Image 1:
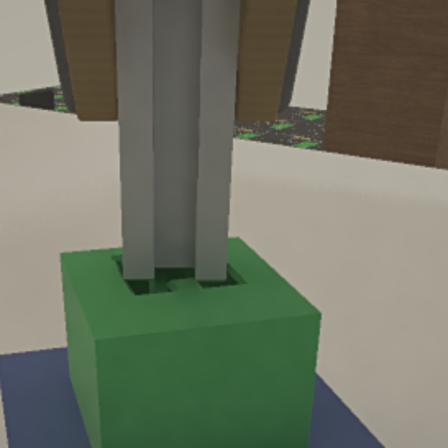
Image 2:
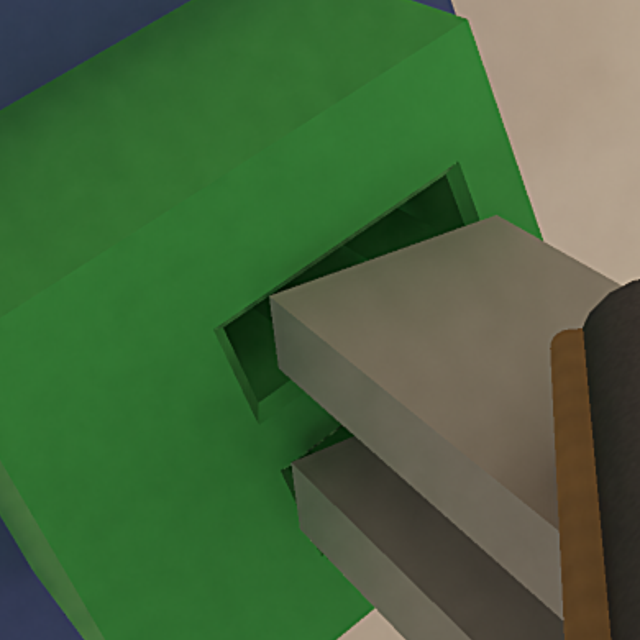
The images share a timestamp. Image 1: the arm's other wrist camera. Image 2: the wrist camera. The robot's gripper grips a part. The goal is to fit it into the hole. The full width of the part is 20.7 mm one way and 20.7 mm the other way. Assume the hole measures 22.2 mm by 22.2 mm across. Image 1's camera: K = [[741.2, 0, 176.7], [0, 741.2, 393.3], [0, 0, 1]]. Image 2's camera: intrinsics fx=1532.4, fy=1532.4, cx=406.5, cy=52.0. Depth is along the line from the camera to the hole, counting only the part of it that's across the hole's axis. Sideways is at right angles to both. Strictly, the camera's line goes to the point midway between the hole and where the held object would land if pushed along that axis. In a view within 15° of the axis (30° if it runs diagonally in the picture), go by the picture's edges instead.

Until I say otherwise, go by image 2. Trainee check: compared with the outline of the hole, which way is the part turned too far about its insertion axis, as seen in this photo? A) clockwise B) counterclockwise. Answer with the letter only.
A

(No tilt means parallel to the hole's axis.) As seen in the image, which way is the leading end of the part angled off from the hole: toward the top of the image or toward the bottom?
top
